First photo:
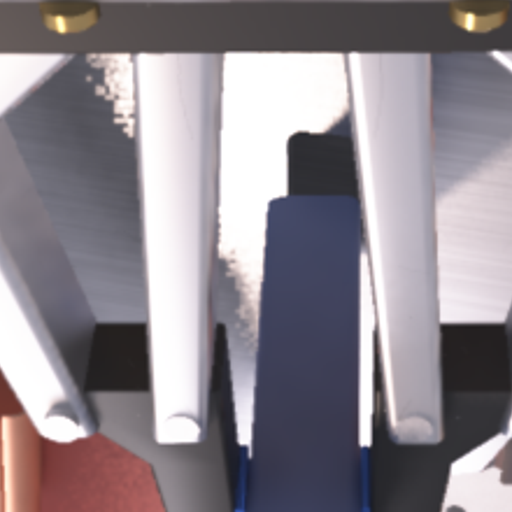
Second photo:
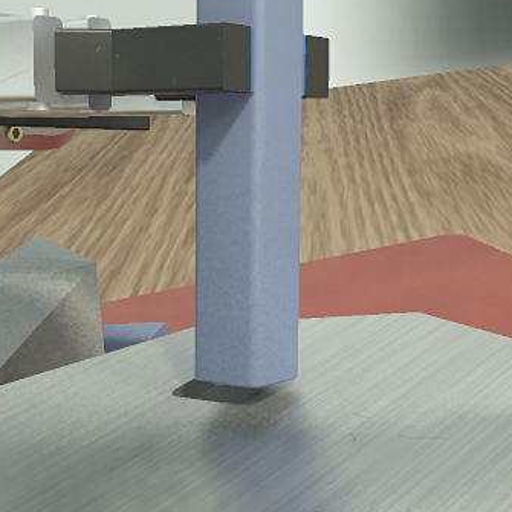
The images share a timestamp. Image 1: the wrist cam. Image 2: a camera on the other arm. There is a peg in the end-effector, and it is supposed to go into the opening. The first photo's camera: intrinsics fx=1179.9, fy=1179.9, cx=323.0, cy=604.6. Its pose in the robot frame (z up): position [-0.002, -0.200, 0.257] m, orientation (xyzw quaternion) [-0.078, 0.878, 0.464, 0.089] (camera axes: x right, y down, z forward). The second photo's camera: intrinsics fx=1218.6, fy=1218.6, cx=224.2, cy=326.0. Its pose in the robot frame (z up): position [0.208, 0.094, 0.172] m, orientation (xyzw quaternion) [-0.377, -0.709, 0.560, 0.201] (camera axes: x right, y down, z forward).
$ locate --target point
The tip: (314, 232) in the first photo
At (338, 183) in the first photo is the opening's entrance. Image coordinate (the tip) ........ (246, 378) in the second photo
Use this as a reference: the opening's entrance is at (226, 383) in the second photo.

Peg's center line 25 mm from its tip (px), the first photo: (310, 331)
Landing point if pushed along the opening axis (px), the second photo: (248, 393)
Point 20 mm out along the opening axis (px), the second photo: (212, 294)
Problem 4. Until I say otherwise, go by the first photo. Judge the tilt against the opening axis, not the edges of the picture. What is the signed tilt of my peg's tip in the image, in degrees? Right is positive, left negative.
-12°
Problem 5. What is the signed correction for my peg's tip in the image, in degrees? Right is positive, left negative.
12°
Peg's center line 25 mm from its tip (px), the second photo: (247, 257)
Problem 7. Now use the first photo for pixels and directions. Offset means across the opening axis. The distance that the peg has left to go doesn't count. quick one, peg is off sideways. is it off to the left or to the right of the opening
to the left
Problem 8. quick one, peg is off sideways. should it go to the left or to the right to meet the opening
to the right
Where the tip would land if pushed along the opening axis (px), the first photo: (318, 221)
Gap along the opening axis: 3.3 mm
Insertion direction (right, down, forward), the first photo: [0.23, -0.80, 0.55]
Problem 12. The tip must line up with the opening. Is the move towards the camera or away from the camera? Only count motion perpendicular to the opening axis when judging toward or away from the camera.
Towards
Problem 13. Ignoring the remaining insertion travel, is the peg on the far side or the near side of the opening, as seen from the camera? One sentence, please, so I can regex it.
It is on the far side.
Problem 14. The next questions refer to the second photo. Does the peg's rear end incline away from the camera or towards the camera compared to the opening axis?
Away
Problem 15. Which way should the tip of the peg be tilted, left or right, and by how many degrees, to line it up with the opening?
Right, 9 degrees
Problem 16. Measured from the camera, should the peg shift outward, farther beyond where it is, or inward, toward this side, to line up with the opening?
Outward
